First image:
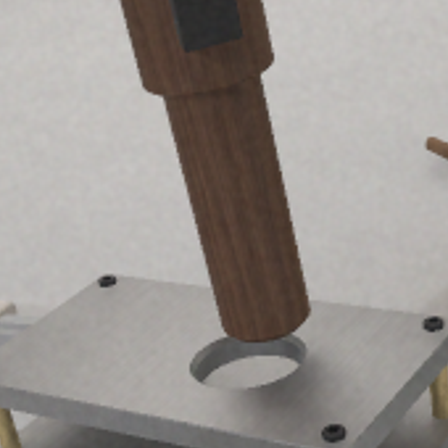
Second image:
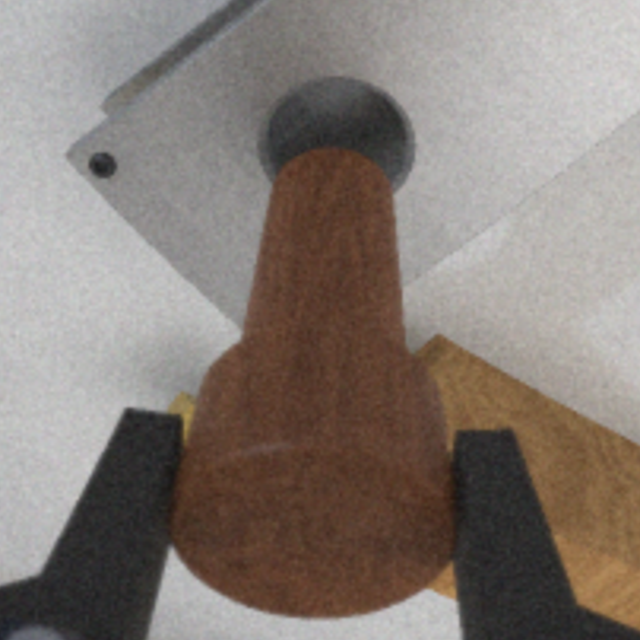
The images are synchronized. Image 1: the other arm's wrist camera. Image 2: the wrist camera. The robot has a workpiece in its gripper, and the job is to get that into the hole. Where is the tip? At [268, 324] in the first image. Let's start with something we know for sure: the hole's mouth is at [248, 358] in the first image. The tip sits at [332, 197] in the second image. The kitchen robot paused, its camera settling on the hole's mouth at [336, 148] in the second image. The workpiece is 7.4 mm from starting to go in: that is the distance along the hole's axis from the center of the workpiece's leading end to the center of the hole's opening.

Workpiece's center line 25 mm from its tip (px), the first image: [245, 227]
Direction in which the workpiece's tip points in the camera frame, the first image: [0.18, 0.84, 0.51]
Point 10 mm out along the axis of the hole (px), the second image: [334, 173]
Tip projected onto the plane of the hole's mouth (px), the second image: [333, 177]
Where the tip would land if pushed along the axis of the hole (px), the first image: [273, 352]

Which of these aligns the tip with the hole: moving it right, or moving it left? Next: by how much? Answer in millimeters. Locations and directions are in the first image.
6.1 mm left

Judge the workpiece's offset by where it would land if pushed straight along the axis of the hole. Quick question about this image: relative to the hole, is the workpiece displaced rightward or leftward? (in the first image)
It's displaced rightward.

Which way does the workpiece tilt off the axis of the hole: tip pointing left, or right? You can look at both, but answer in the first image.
Right

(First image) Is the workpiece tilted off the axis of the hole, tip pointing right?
Yes

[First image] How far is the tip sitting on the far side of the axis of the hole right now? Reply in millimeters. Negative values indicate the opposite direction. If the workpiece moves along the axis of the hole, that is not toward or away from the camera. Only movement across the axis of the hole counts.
0.8

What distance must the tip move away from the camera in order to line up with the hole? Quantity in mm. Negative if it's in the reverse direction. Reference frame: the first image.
-0.8

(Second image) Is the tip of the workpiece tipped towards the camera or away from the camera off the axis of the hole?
Away

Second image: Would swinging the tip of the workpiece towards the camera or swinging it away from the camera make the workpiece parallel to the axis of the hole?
Towards
